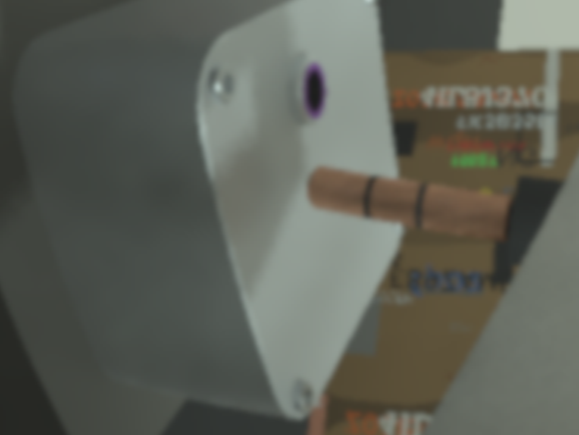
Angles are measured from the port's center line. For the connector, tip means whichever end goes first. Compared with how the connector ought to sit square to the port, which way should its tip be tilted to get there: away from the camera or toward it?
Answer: Away from the camera
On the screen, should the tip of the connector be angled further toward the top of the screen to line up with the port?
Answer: No
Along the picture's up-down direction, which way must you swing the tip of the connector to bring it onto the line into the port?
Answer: Downward
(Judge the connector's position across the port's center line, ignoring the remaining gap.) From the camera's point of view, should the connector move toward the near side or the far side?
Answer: Toward the far side.
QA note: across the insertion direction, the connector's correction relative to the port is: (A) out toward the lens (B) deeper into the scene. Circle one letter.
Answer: B
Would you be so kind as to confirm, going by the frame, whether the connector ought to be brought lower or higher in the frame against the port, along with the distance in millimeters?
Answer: Higher, 14.2 mm
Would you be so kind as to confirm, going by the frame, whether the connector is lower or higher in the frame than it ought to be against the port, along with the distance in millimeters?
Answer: Lower, 14.2 mm
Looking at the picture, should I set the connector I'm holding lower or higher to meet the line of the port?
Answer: higher
